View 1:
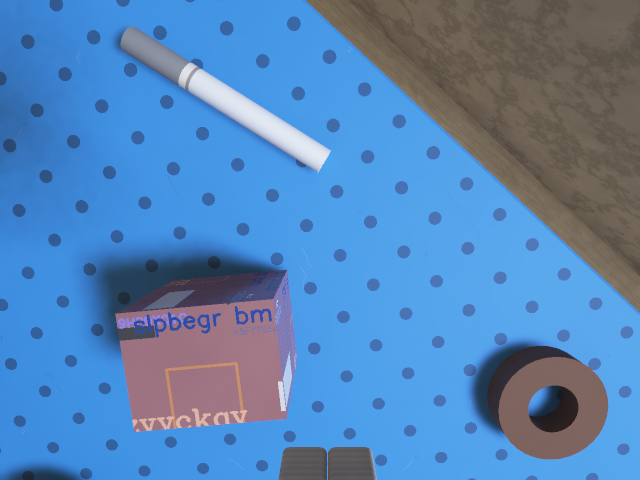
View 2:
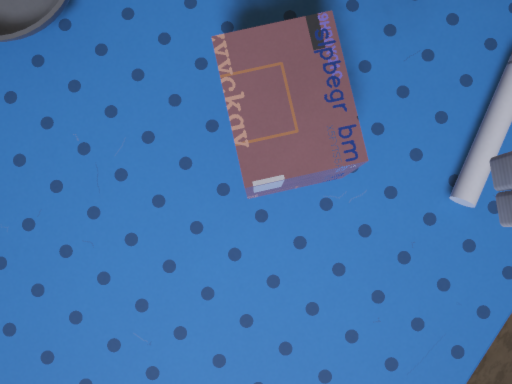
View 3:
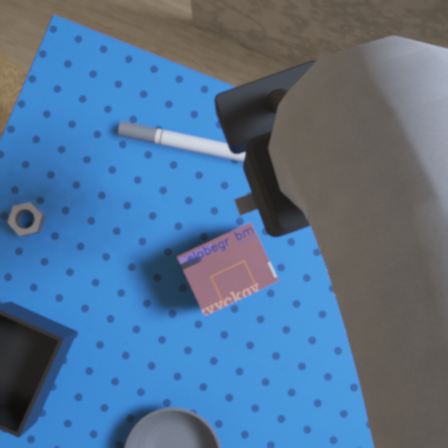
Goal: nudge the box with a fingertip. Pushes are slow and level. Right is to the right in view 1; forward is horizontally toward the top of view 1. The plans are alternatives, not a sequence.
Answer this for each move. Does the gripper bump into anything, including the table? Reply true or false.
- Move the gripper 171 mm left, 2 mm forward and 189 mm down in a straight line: false
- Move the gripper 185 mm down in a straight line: false
